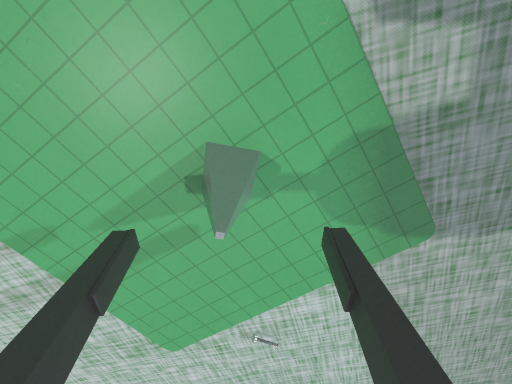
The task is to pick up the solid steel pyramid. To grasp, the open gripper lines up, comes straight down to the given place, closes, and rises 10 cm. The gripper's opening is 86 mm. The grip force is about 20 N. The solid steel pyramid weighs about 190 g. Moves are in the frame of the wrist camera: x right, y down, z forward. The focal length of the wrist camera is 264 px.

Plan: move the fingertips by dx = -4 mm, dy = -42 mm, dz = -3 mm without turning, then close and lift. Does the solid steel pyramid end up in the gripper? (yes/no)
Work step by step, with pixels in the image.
Open fingertips: (125, 146) and (314, 144)
Their height above the table: 31 mm
Way in: clear.
Between the pads: nothing. They close 12 mm to the side of it.
Answer: no

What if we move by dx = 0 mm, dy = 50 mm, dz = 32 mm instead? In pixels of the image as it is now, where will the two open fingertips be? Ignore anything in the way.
(162, 314) and (308, 311)

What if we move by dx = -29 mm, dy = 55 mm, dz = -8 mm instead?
(62, 366) and (260, 362)
